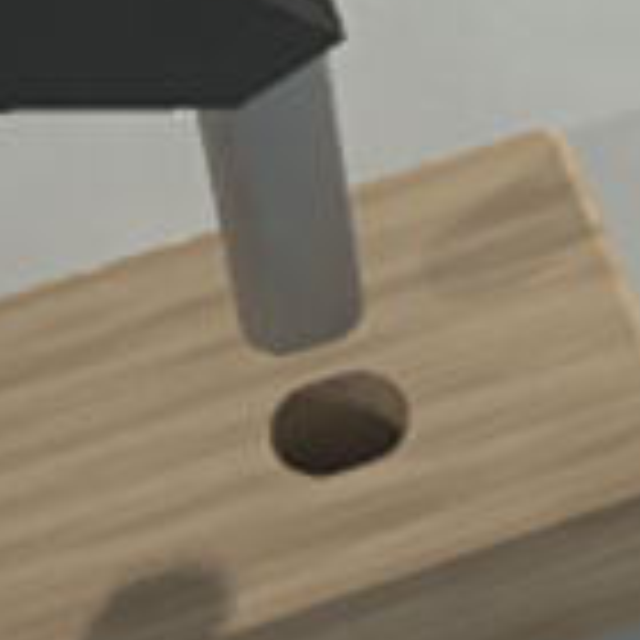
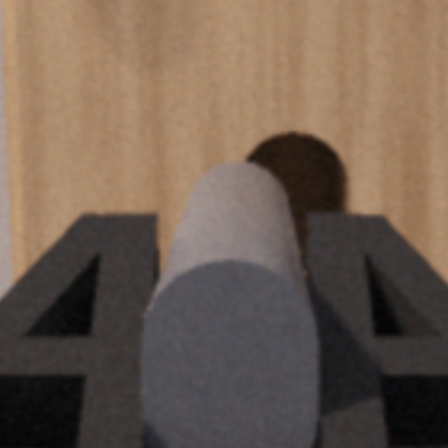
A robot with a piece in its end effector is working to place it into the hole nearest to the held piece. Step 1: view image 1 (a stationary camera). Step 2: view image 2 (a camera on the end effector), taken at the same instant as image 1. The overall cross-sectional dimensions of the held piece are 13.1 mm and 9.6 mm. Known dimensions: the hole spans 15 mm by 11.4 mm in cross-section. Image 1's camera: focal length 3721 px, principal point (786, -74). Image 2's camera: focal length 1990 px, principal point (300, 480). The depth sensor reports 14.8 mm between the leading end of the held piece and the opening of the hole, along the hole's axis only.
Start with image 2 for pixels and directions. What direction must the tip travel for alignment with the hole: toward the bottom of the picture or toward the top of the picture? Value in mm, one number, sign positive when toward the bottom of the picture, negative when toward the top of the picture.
-1
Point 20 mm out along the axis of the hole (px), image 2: (300, 225)
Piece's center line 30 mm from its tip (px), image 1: (273, 148)
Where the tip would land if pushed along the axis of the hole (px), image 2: (237, 217)
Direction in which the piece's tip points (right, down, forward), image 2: [-0.03, -0.22, 0.98]
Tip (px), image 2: (237, 231)
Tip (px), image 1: (301, 310)
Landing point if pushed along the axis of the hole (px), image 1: (314, 382)
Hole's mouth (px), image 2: (293, 206)
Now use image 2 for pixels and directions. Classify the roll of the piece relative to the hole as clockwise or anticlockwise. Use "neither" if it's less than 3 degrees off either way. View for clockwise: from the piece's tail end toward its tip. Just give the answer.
neither
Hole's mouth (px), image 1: (339, 423)
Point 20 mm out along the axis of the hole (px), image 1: (323, 326)
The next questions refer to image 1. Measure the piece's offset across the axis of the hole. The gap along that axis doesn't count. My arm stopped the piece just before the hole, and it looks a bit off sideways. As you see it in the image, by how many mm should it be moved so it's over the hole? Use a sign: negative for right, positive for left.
-2 mm
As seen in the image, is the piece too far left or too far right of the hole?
Too far left
